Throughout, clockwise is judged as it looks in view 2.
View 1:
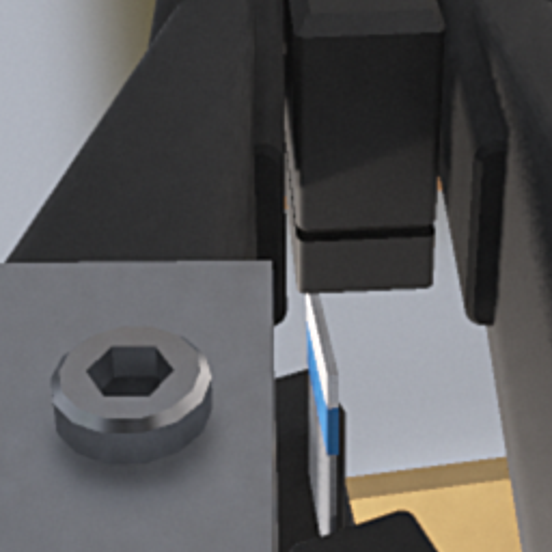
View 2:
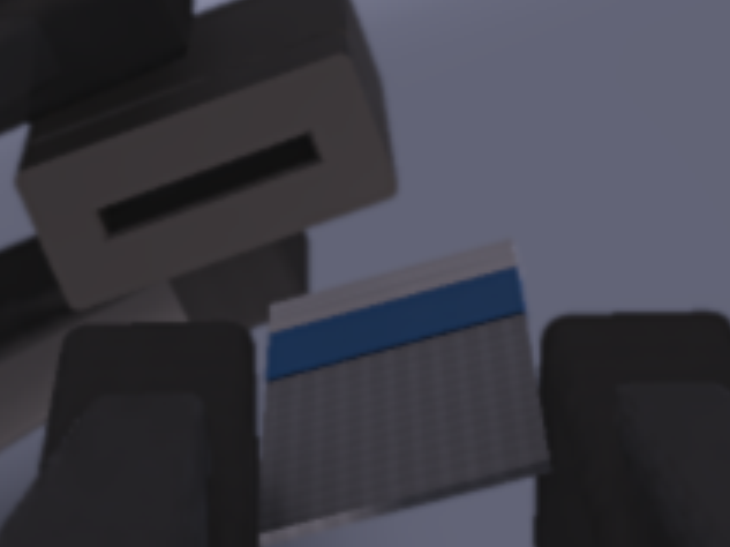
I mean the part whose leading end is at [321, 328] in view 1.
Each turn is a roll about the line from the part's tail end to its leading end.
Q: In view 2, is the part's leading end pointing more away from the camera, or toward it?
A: away
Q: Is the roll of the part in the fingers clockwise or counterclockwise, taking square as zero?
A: counterclockwise
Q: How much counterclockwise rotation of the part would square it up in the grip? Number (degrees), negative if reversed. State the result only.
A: -16
